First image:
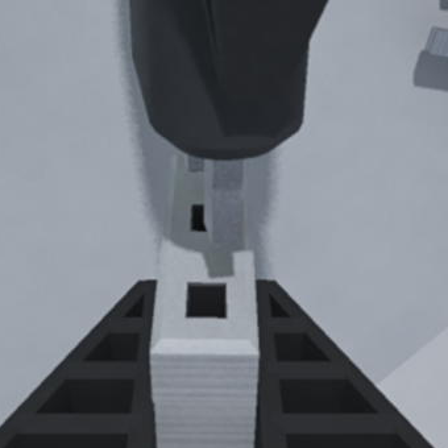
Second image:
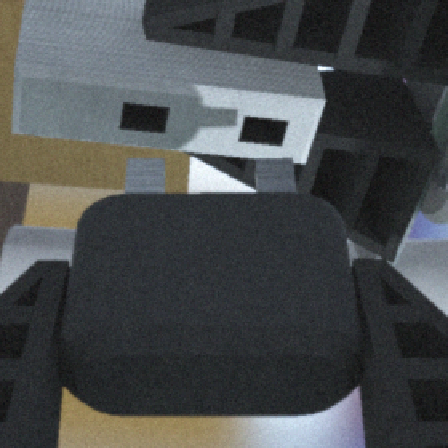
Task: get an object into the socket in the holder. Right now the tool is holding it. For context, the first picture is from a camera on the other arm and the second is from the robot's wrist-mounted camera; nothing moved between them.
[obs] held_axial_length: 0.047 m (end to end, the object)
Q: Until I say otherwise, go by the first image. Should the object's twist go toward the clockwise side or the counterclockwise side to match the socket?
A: clockwise
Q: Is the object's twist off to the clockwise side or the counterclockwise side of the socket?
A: counterclockwise
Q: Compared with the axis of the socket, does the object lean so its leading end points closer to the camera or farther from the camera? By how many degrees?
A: 3° closer
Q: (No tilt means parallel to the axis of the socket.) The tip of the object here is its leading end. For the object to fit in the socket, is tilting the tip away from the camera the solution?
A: Yes
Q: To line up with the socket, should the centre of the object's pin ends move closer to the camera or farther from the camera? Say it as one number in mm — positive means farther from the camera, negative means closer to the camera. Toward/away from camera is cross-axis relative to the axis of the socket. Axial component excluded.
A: 0.4
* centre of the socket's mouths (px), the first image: (207, 255)
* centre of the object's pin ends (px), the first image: (208, 196)
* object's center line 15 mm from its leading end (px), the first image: (209, 103)
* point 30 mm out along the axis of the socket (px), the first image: (208, 81)
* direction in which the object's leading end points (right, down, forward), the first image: [-0.01, 0.83, 0.55]
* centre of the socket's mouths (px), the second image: (204, 124)
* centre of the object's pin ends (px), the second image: (210, 165)
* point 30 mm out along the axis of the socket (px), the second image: (213, 241)
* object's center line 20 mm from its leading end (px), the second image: (210, 246)
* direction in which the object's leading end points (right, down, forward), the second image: [0.00, -0.69, 0.73]
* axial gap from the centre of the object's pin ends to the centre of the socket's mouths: 11.5 mm
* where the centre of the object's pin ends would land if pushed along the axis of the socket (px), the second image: (206, 124)
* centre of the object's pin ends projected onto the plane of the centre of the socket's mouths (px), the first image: (208, 257)
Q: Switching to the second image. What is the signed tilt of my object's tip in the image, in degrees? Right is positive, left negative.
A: 3°
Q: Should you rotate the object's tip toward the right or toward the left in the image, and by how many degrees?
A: Toward the left, 3°
